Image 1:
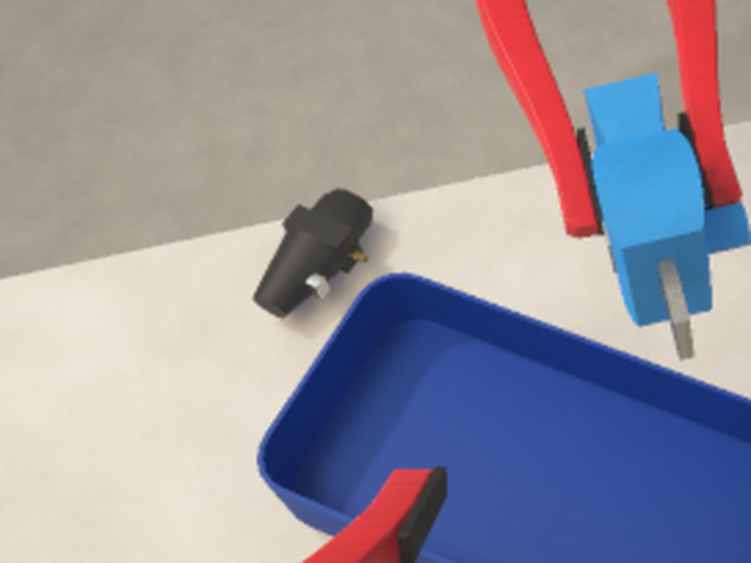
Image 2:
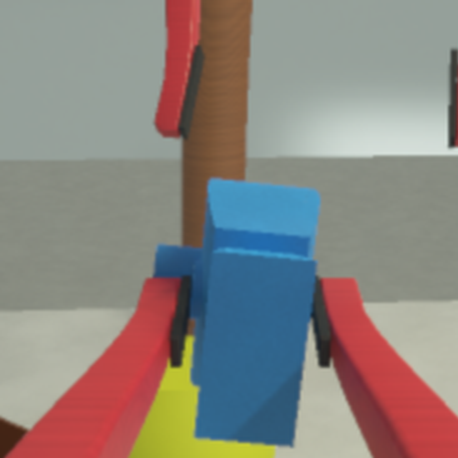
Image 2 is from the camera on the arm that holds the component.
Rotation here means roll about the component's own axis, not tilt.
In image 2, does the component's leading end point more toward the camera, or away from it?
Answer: Away
